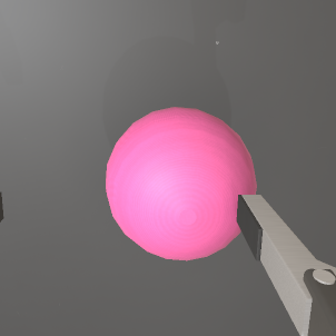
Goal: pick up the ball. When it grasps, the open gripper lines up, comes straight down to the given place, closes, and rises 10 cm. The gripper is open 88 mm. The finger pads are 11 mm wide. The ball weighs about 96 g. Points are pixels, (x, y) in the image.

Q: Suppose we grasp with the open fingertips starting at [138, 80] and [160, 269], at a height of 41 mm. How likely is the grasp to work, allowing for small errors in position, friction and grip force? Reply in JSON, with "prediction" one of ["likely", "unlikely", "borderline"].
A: {"prediction": "likely"}
